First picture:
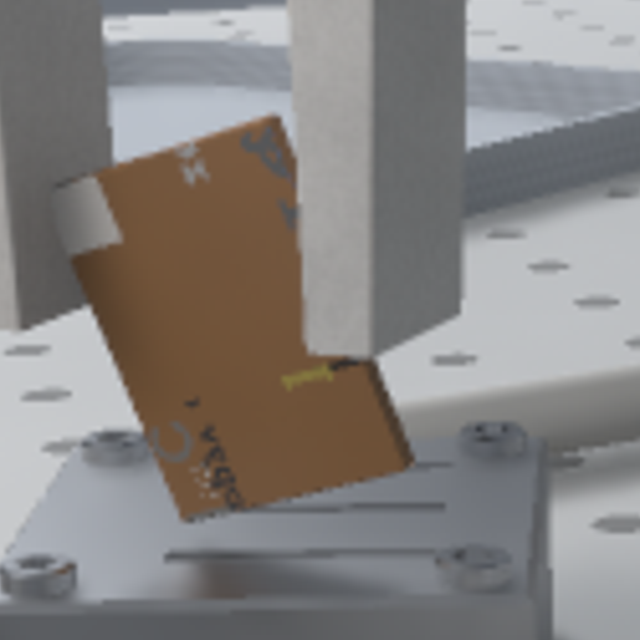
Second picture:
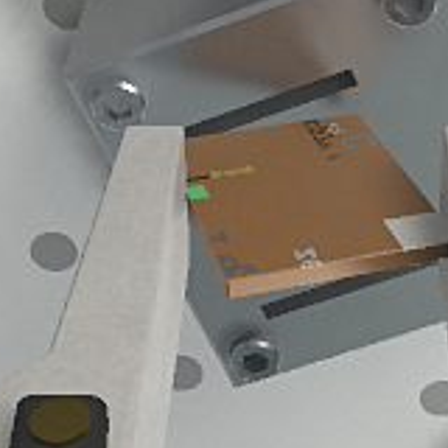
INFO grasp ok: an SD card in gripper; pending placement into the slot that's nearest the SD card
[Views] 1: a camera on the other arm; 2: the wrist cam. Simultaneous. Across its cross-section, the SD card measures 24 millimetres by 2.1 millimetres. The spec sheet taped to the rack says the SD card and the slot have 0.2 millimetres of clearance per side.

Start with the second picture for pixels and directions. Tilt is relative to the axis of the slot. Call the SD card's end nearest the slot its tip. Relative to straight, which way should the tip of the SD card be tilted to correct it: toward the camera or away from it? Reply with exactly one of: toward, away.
toward

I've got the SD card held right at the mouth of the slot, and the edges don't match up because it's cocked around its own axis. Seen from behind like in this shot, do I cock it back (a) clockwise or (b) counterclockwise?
b

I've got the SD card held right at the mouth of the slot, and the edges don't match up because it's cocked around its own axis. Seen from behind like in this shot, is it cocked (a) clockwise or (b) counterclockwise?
a

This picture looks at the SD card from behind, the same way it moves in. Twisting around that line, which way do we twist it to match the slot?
Counterclockwise.

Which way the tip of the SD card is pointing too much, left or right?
It points too much to the left.
